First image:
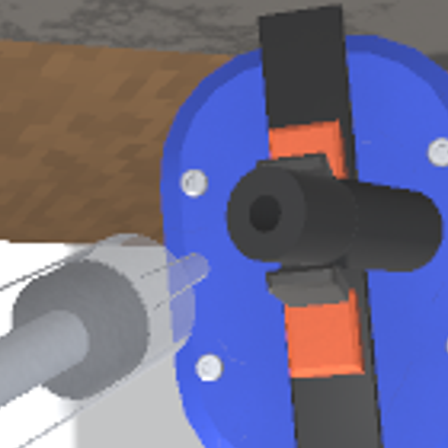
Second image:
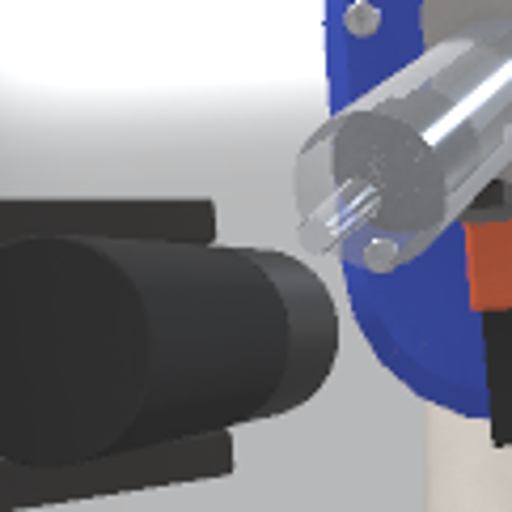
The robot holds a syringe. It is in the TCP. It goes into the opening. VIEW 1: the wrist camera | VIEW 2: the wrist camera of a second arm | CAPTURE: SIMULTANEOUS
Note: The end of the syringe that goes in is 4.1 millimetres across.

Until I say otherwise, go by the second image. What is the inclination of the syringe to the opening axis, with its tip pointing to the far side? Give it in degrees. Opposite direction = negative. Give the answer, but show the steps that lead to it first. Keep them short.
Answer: Tip at (315, 236)
50 mm back along its center line: (467, 106)
If it were straight, that would be at (437, 249)
The difference has a component of 33.8 px to the near side
At about 8.68 px/mm, that's 33.8 / 8.68 = 3.9 mm
Its tail end leans asin(3.9 / 50) = 4° that way, so its tip points to the far side
=> +4
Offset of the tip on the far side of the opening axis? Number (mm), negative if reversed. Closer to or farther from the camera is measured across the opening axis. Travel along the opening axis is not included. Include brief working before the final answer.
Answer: The second image: tip at (315, 236), opening at (259, 332)
The first image: tip at (197, 266), opening at (264, 213)
Let g be the gap along the axis, d the offset away from the second image's camera, and s the offset downward in the second image
s ≈ -7.7 mm
In the second image it looks 5.4 mm out along the axis: 0.31 g - 0.95 d - 0.09 s = 5.4
In the first image it looks 7.2 mm out along the axis: 0.57 g + 0.76 d + 0.29 s = 7.2
Solving: g = 16.1 mm, d = 0.3 mm
=> +0.3
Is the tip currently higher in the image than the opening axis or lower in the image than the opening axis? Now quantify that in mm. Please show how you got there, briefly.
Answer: Tip at (315, 236), opening at (259, 332)
Gap along the axis ≈ 16.1 mm
Pushed straight in, it lands at (256, 230)
Its miss has a component of 102.3 px toward the top of the picture
Scale that way ≈ 13.25 px/mm
Offset = 102.3 / 13.25 = 7.7 mm
=> Higher, 7.7 mm
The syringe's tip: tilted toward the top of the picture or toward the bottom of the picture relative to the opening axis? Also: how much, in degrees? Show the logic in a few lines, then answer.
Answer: Tip at (315, 236)
50 mm back along its center line: (467, 106)
If it were straight, that would be at (437, 249)
The difference has a component of 141.6 px toward the top of the picture
At about 8.91 px/mm, that's 141.6 / 8.91 = 15.9 mm
Its tail end leans asin(15.9 / 50) = 19° that way, so its tip points toward the bottom of the picture
=> Down, 19 degrees
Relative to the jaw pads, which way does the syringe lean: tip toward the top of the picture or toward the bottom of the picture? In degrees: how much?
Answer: Down, 18 degrees
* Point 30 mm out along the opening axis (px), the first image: (114, 194)
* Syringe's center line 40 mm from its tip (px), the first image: (3, 369)
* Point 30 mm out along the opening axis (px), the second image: (359, 324)
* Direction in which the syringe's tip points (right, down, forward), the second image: [-0.31, 0.29, -0.91]
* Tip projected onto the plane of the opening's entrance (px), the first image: (272, 271)
